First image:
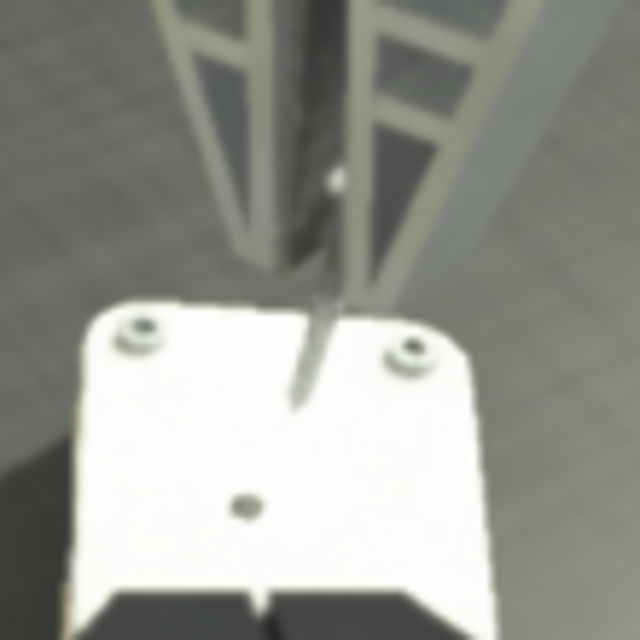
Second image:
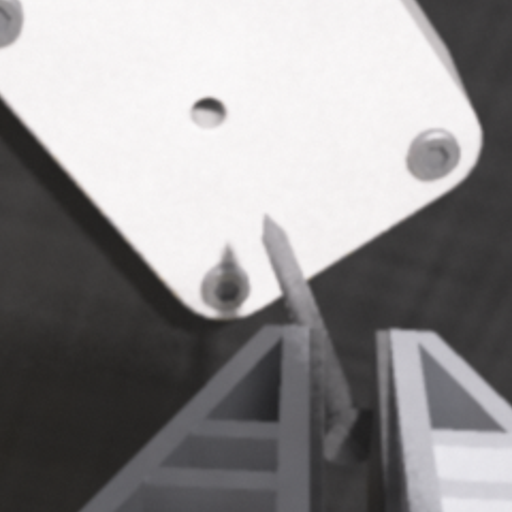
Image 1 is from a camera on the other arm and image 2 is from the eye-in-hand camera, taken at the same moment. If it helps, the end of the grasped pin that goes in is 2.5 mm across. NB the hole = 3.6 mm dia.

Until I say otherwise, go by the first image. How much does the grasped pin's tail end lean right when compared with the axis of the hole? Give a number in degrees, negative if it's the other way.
4

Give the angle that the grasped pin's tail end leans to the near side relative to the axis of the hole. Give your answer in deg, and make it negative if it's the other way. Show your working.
If it were straight, the grasped pin would be seen about 45° from end-on
It's seen about 36° from end-on
Its tail end leans 45 - 36 = 9° to the near side, so its leading end points to the far side
Final answer: 9

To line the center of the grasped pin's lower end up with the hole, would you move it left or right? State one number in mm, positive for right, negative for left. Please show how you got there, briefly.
Leading end at (292,417), hole at (245,505)
Gap along the axis ≈ 16.4 mm
Pushed straight in, it lands at (271,541)
Its miss has a component of 30.9 px right
Scale that way ≈ 10.99 px/mm
Offset = 30.9 / 10.99 = 2.8 mm
Final answer: -2.8

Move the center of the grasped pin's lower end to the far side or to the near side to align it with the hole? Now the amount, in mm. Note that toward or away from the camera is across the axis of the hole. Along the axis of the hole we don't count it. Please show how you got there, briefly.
The first image: leading end at (292,417), hole at (245,505)
The second image: leading end at (265,214), hole at (208,115)
Let g be the gap along the axis, d the offset away from the first image's camera, and s the offset to the right in the first image
s ≈ 2.8 mm
In the first image it looks 8.3 mm out along the axis: 0.68 g + 0.73 d - 0.01 s = 8.3
In the second image it looks 9.8 mm out along the axis: 0.46 g - 0.84 d - 0.31 s = 9.8
Solving: g = 16.3 mm, d = -3.8 mm
Final answer: 3.8 mm to the far side
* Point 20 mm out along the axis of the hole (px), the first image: (270,352)
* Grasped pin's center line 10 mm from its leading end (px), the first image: (313,350)
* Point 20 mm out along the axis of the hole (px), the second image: (223,216)
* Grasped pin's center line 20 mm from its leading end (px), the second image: (318,350)
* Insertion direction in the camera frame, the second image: [-0.07, -0.65, 0.76]
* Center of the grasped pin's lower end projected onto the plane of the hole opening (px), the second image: (250,133)

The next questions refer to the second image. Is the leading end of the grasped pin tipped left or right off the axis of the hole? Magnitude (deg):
7° left

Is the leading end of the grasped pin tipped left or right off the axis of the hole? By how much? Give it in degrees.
7° left
